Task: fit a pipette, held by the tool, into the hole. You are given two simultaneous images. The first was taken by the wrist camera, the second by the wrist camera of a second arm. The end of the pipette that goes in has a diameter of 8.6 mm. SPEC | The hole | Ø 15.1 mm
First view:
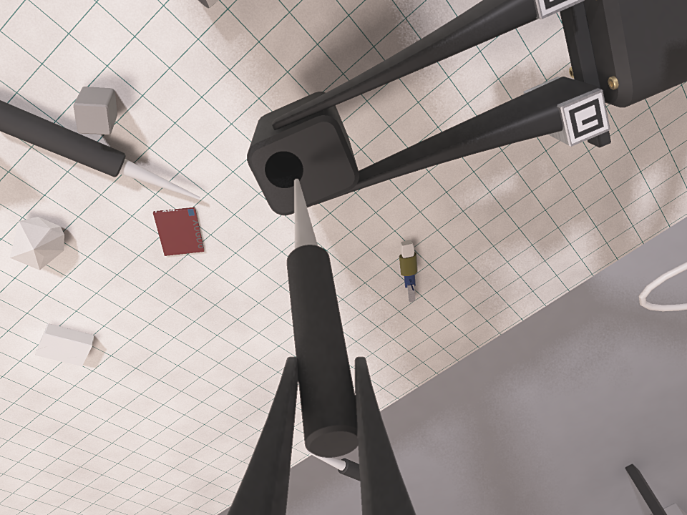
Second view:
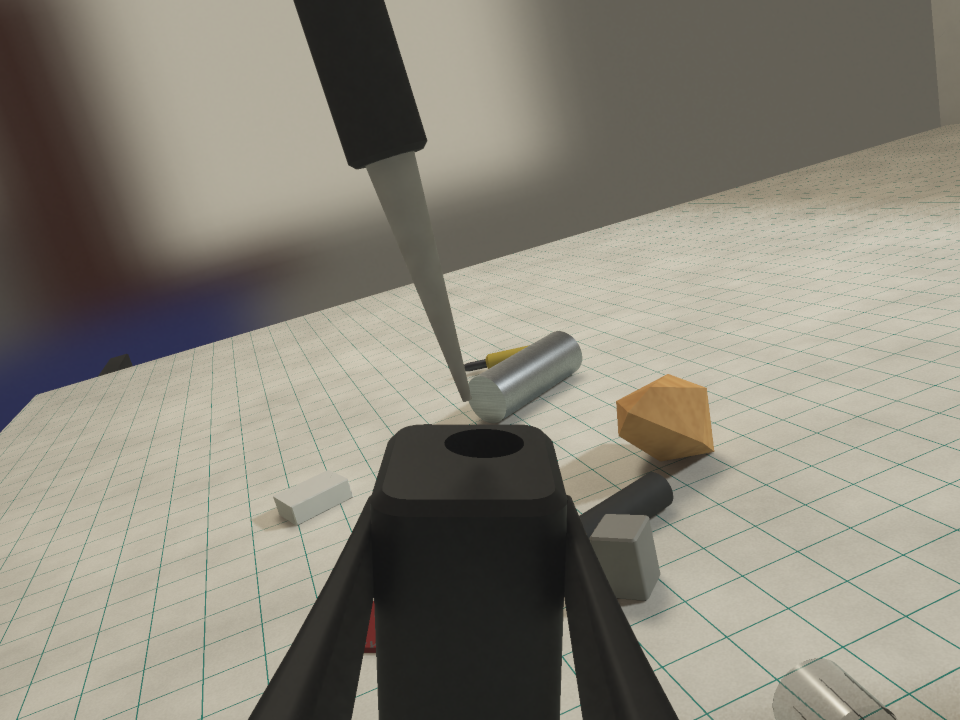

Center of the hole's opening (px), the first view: (284, 169)
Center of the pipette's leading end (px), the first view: (296, 180)
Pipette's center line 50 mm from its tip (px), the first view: (309, 271)
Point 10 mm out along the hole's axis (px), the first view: (283, 177)
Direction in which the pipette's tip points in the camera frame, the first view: [-0.14, -0.67, 0.73]
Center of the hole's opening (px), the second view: (484, 442)
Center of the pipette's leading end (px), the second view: (467, 400)
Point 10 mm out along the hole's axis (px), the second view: (484, 392)
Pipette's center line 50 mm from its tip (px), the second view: (378, 123)
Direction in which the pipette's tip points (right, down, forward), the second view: [0.29, 0.93, 0.22]
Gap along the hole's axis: 9.8 mm
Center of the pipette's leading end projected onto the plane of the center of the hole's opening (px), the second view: (467, 450)
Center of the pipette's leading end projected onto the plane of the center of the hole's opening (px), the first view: (297, 172)

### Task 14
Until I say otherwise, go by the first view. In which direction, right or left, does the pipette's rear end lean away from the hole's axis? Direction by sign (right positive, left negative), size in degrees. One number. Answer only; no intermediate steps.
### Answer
6.4

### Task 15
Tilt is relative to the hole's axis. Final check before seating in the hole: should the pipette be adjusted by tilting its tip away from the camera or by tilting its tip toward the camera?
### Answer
It should be adjusted by tilting its tip 16.0° away from the camera.

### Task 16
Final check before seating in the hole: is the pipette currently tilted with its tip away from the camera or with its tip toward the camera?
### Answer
It is tilted with its tip 16.0° toward the camera.

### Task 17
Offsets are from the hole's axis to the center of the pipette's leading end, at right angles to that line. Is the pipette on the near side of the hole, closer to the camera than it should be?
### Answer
No

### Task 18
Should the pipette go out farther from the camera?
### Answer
No
